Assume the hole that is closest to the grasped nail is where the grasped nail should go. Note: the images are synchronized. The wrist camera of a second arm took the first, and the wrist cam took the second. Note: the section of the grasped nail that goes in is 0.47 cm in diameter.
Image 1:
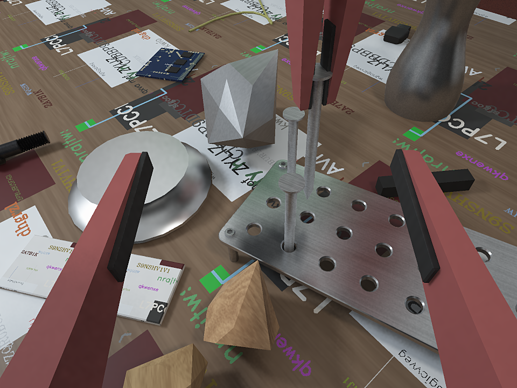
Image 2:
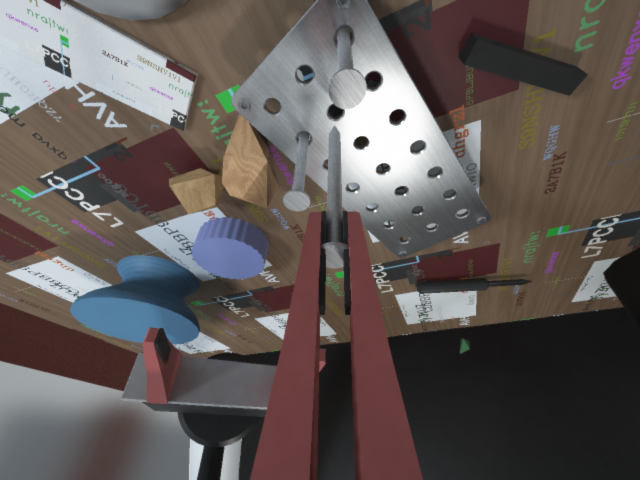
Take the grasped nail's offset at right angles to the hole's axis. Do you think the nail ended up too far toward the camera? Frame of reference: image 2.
Yes

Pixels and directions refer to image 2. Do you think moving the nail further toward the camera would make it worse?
Yes
